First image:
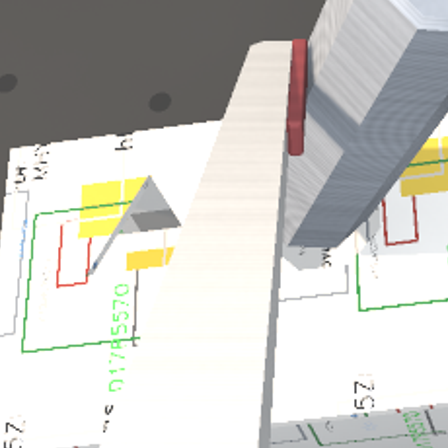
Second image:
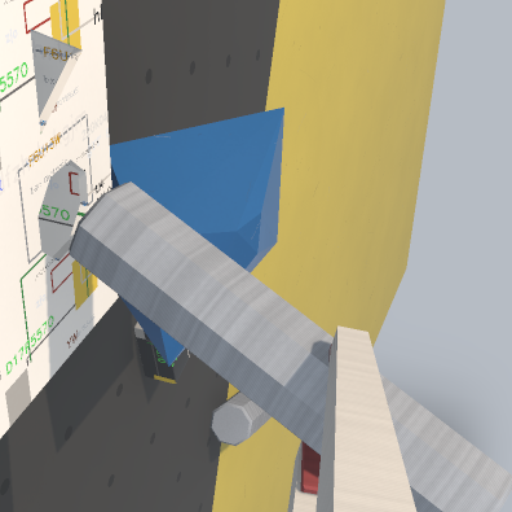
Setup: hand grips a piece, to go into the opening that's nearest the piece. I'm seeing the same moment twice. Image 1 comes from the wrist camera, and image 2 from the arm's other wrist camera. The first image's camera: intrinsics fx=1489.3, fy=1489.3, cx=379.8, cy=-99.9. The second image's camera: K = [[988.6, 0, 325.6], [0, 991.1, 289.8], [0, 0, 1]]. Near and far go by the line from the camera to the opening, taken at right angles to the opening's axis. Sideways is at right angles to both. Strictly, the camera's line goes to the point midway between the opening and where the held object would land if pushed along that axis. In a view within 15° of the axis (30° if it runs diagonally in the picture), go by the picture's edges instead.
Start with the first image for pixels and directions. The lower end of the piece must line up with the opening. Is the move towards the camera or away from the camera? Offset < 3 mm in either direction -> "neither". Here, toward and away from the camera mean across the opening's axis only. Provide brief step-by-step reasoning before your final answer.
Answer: The first image: leading end at [312, 190], opening at [321, 213]
The second image: leading end at [101, 220], opening at [64, 210]
Let g be the gap along the axis, d the offset away from the first image's camera, and s the offset to the right in the first image
s ≈ 0.0 mm
In the first image it looks 3.6 mm out along the axis: 0.49 g + 0.87 d = 3.6
In the second image it looks 6.9 mm out along the axis: 0.9 g + 0.27 d + 0.36 s = 6.9
Solving: g = 7.7 mm, d = -0.2 mm
Answer: neither
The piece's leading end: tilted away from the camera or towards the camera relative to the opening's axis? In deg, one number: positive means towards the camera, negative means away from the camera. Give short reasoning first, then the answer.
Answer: Leading end at [312, 190]
50 mm back along its center line: [377, 78]
If it were straight, that would be at [234, 3]
The difference has a component of 105.3 px towards the camera
At about 6.63 px/mm, that's 105.3 / 6.63 = 15.9 mm
Its tail end leans asin(15.9 / 50) = 19° that way, so its leading end points away from the camera
Answer: -19
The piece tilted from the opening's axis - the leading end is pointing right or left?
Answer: Left
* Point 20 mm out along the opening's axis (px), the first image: [295, 150]
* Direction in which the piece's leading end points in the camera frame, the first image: [-0.20, 0.44, 0.87]
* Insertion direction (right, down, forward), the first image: [0.16, 0.62, 0.77]
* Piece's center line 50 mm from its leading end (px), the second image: [310, 383]
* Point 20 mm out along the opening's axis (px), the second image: [162, 233]
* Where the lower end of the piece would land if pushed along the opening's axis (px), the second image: [64, 211]
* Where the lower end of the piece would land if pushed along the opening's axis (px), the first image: [321, 214]
